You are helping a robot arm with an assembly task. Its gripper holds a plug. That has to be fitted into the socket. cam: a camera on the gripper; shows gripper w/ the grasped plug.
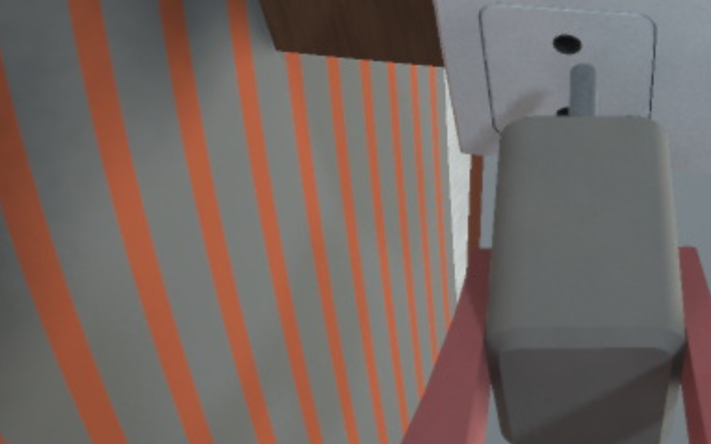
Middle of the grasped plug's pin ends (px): (583, 111)
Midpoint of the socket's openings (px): (568, 81)
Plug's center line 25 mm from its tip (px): (584, 230)
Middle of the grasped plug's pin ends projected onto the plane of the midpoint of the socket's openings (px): (587, 85)

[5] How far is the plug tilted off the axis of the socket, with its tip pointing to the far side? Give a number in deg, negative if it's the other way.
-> 6

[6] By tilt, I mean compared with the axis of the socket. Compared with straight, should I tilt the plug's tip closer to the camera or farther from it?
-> Closer to the camera.

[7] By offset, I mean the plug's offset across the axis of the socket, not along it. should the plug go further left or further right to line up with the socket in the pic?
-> further left

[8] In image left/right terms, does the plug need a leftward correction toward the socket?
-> Yes

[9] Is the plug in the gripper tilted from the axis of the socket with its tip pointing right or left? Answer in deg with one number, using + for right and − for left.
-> -6

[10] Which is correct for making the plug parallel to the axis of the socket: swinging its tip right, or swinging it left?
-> Right
